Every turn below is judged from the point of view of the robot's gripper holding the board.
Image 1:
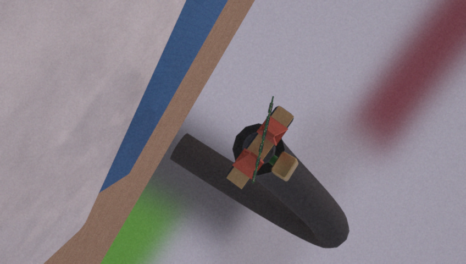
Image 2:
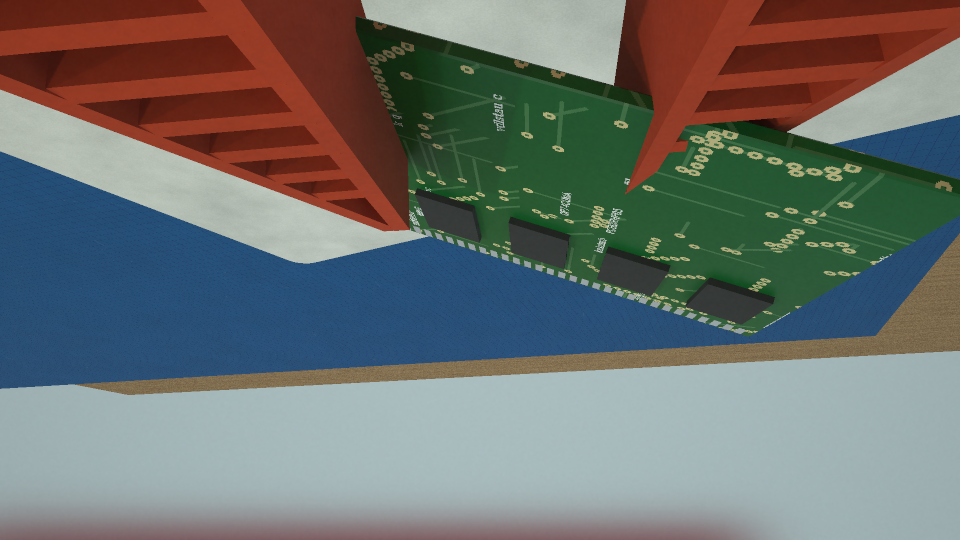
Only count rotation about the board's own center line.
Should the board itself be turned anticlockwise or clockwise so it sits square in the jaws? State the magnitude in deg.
23° anticlockwise
